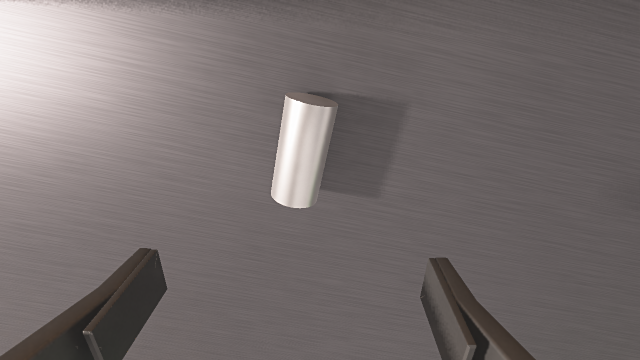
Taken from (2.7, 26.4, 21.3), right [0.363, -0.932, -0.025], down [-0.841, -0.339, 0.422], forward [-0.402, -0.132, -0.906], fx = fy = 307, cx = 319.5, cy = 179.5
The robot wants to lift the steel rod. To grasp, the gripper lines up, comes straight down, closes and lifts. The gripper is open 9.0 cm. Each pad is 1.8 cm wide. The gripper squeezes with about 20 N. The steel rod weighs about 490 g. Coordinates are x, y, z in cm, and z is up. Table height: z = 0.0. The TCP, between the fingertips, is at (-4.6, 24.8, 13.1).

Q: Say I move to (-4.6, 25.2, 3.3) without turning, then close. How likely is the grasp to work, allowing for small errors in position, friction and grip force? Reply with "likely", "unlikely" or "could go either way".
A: unlikely

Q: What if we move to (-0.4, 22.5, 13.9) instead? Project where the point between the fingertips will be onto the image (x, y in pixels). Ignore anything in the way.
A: (419, 211)
